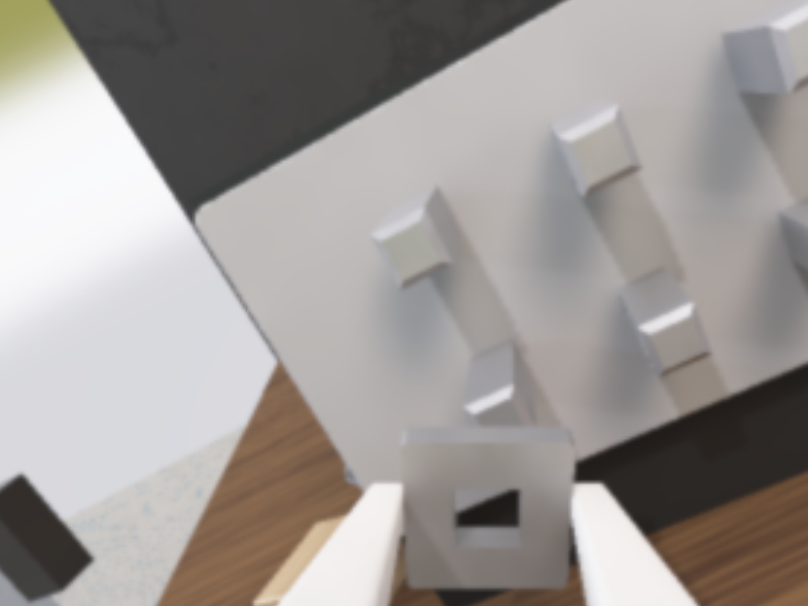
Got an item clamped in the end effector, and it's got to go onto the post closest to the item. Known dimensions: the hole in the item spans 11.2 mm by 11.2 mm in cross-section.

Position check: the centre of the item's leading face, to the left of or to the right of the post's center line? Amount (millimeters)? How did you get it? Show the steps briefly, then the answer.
Leading end at [487, 499], post at [500, 422]
Gap along the axis ≈ 8.8 mm
Pushed straight on, it lands at [488, 477]
Its miss has a component of 11.1 px to the left
Scale that way ≈ 5.49 px/mm
Offset = 11.1 / 5.49 = 2.0 mm
Answer: left, 2.0 mm

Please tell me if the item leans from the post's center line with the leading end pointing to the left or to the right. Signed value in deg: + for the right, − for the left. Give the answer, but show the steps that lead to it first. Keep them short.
Leading end at [487, 499]
10 mm back along its center line: [487, 528]
If it were straight, that would be at [486, 527]
The difference has a component of 1.0 px to the right
At about 6.07 px/mm, that's 1.0 / 6.07 = 0.2 mm
Its tail end leans asin(0.2 / 10) = 1° that way, so its leading end points to the left
Answer: -1

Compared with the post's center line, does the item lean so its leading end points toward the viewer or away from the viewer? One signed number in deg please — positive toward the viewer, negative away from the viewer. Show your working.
If it were straight, the item would be seen about 28° from end-on
It's seen about 28° from end-on
Its tail end leans 28 - 28 = 0°
Answer: 0

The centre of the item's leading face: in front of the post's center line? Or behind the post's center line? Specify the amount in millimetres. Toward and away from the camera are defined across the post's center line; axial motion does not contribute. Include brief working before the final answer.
Leading end at [487, 499], post at [500, 422]
Gap along the axis ≈ 8.8 mm
Pushed straight on, it lands at [488, 477]
Its miss has a component of 55.0 px away from the viewer
Scale that way ≈ 5.0 px/mm
Offset = 55.0 / 5.0 = 11.0 mm
Answer: behind, 11.0 mm

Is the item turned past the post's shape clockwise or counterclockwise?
clockwise

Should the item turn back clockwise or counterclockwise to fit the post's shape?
counterclockwise
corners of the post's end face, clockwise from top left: [474, 414], [510, 397], [527, 431], [491, 446]
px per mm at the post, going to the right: 5.6
